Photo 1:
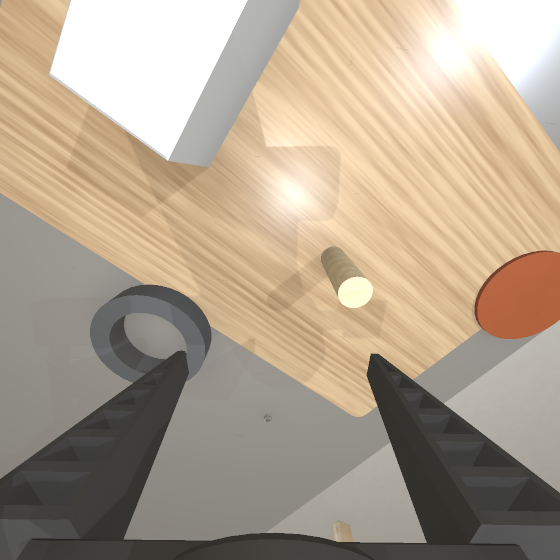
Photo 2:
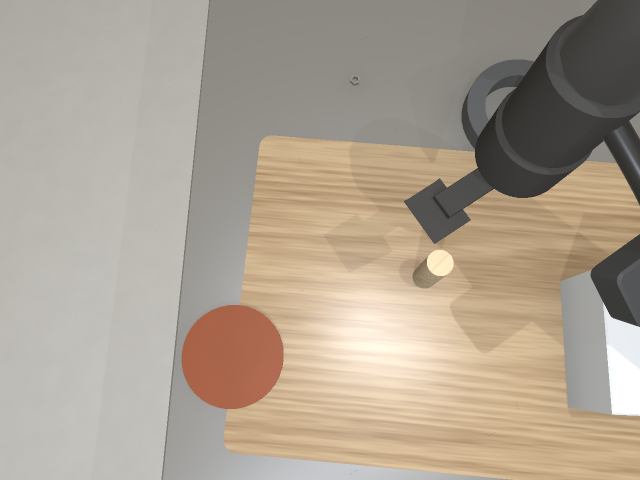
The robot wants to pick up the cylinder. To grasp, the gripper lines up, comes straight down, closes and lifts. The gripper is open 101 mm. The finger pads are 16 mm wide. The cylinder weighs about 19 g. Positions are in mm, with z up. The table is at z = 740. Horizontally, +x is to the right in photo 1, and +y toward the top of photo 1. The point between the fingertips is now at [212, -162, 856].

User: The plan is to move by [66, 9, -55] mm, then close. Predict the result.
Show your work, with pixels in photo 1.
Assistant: Open fingertips: [299, 301] and [434, 303]
Their height above the table: 60 mm
Way in: clear.
The fingers overlap it by 15 mm from their tips.
They only catch its edge, so the first finger pushes it aside.
Answer: A finger catches its edge, and pushes it aside.

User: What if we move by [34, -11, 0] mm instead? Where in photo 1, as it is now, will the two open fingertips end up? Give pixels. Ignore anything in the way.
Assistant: [249, 377] and [424, 380]

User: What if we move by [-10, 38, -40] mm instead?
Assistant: [185, 272] and [341, 274]

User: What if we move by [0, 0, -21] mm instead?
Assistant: [199, 338] and [357, 341]

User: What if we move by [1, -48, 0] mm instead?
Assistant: [199, 422] and [358, 424]
